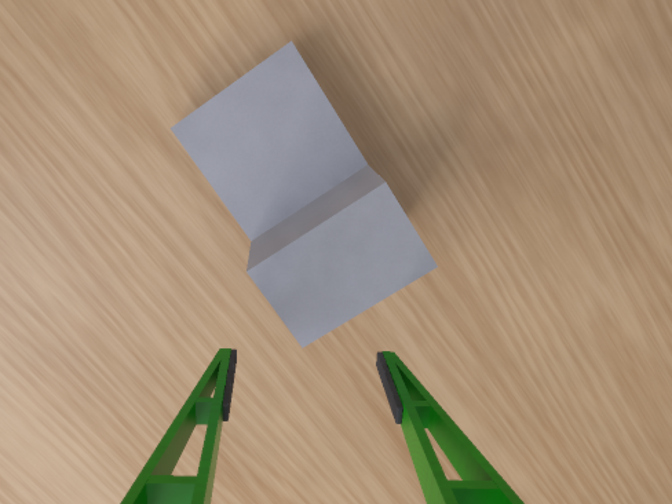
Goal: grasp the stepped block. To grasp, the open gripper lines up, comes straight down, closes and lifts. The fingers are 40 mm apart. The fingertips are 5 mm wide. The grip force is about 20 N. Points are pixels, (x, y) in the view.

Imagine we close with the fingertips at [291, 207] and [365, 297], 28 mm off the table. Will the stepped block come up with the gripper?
Yes
